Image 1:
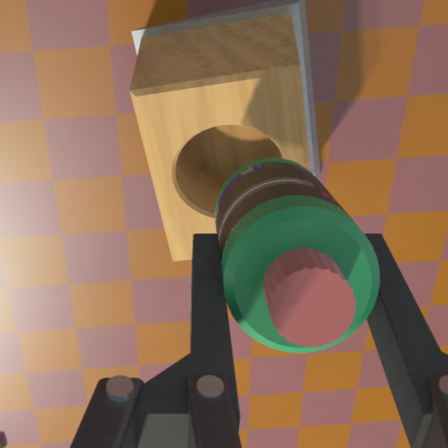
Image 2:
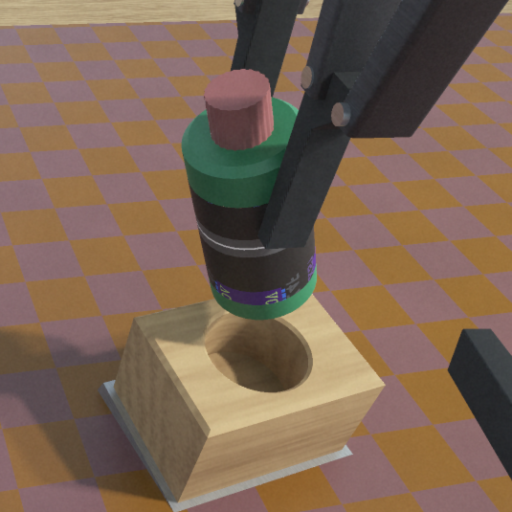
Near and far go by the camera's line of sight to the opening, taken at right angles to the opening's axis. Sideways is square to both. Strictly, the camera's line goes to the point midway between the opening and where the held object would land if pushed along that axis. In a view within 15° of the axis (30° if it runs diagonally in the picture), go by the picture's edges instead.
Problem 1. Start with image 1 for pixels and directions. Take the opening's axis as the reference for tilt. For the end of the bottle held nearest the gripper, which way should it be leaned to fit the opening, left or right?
left

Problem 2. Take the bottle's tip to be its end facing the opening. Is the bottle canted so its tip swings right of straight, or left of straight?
Left

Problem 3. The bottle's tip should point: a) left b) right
b

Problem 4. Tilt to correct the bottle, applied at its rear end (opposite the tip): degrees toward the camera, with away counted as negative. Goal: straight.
-23°

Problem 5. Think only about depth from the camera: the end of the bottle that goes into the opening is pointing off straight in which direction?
Away from the camera

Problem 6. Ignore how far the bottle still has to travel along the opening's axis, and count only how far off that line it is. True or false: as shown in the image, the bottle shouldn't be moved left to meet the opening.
False

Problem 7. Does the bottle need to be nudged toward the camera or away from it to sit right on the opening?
Toward it

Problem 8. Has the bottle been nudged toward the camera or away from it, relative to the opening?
Away from it
